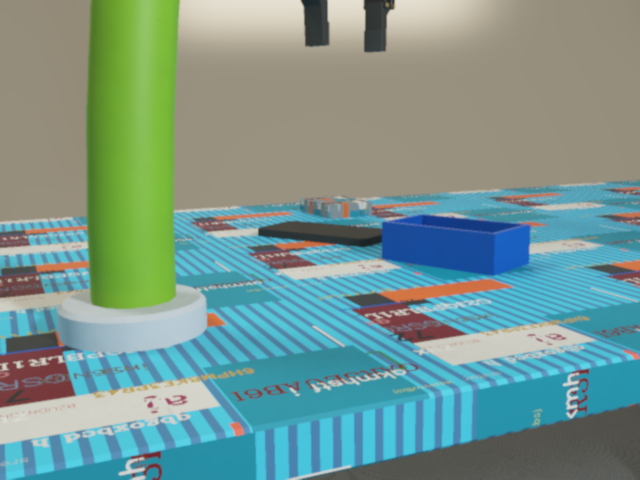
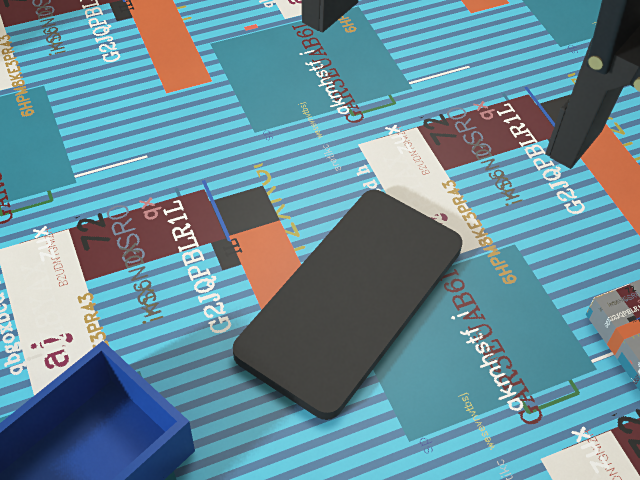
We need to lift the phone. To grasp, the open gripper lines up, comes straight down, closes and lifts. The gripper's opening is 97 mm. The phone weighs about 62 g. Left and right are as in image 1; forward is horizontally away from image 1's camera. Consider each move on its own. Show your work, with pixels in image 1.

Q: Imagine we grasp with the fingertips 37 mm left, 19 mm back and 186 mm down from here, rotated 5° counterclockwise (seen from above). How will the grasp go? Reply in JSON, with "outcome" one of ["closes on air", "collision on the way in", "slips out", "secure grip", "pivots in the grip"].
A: Open fingertips: [289, 232] and [337, 219]
Their height above the table: 12 mm
Way in: clear.
Between the pads: nothing. They close 3 mm short of it.
Answer: {"outcome": "closes on air"}

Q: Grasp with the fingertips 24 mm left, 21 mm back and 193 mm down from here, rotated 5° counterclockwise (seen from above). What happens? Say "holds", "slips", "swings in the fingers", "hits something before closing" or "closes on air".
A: Open fingertips: [302, 239] and [349, 226]
Their height above the table: 4 mm
Way in: clear.
The fingers overlap it by 4 mm from their tips.
Width at the pads: 67 mm
Once gripped, the pads press on it head-on.
Weight: about 62 g
Center of mass: [325, 232], 1 mm horizontally from the middle of where it's gripped
The pads can hold that.
Answer: holds

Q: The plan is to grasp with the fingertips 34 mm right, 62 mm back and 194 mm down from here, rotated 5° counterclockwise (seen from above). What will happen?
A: Open fingertips: [361, 246] and [405, 231]
Their height above the table: 4 mm
Way in: clear.
The fingers overlap it by 4 mm from their tips.
Width at the pads: 66 mm
Once gripped, the pads press on it about 5° from head-on.
Weight: about 62 g
Center of mass: [325, 232], 66 mm horizontally from the middle of where it's gripped
The pads can hold that.
Answer: It's held firmly, and lifts cleanly.

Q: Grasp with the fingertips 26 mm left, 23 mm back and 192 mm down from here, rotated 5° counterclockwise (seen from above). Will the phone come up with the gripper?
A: Open fingertips: [300, 238] and [348, 225]
Their height above the table: 5 mm
Way in: clear.
The fingers overlap it by 3 mm from their tips.
Width at the pads: 67 mm
Once gripped, the pads press on it head-on.
Weight: about 62 g
Center of mass: [325, 232], 1 mm horizontally from the middle of where it's gripped
The pads can hold that.
Answer: Yes.

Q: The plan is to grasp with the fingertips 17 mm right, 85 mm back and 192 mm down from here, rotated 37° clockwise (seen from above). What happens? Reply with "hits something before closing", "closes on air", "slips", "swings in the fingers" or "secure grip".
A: Open fingertips: [322, 244] and [414, 238]
Their height above the table: 5 mm
Way in: clear.
The fingers overlap it by 3 mm from their tips.
They meet a corner or a slope.
That's too steep for friction to hold.
Answer: slips
